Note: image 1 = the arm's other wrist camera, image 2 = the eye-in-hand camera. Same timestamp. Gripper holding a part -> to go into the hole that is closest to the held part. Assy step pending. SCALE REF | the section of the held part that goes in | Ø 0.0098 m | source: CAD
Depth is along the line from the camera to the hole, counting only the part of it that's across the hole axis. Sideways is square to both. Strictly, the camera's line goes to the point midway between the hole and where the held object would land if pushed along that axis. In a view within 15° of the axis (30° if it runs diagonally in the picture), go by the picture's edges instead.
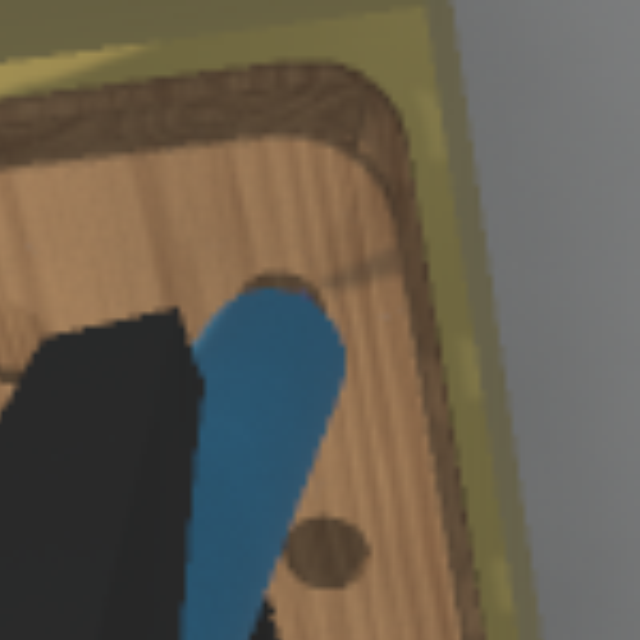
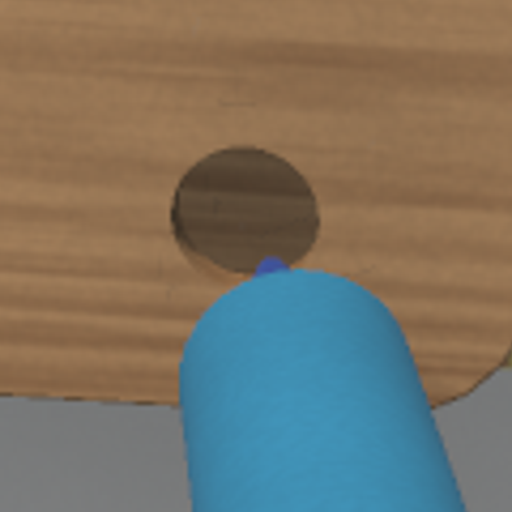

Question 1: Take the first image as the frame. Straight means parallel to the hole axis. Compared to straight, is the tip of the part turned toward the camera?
No

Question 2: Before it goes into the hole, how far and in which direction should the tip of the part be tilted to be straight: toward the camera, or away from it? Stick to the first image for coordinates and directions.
10° toward the camera

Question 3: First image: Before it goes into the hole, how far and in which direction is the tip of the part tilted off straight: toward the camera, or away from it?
10° away from the camera

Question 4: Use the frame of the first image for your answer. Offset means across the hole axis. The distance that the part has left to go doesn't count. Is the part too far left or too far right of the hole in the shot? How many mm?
Right, 2.1 mm

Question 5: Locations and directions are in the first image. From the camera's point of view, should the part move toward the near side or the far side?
Toward the far side.

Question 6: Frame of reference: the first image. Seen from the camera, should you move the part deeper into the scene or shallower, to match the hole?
Deeper

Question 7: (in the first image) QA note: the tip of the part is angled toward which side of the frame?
Right

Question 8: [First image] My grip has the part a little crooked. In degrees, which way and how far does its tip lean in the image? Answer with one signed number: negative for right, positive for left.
-4°
